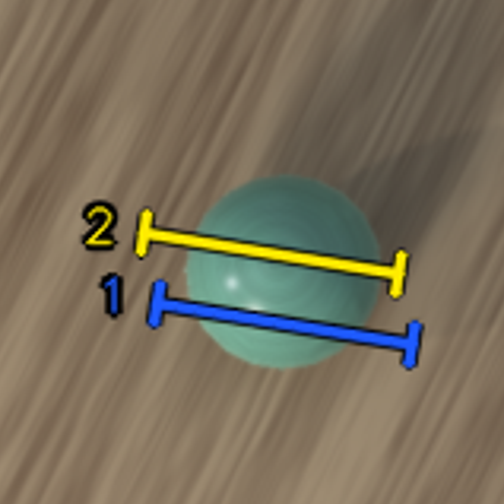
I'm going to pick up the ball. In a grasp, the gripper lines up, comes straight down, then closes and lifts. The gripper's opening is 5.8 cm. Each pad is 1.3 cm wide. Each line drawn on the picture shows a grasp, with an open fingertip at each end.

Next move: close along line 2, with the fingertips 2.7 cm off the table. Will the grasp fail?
No
